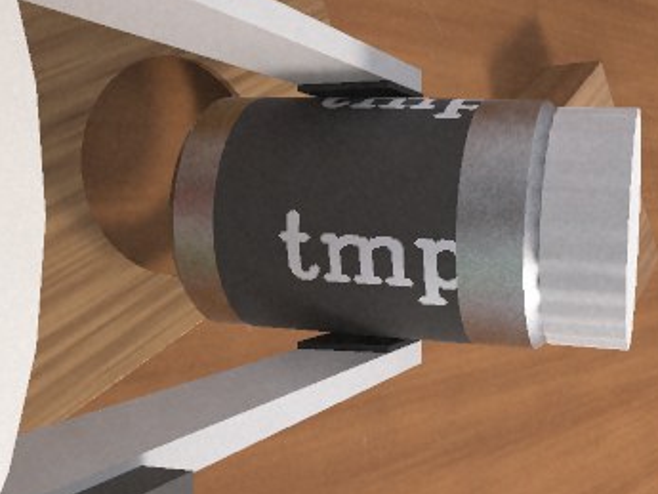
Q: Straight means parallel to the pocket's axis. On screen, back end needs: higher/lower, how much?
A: Higher, 4°
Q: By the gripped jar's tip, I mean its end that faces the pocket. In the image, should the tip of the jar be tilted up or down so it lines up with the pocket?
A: down
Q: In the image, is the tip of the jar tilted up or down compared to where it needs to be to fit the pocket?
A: up
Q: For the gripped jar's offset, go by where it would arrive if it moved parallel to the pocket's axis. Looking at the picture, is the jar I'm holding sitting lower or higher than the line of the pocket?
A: lower
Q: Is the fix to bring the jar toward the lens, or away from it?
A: Away from the lens, 2.7 mm.
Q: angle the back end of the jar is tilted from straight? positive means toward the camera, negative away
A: -22°
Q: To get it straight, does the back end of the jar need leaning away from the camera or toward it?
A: Toward the camera
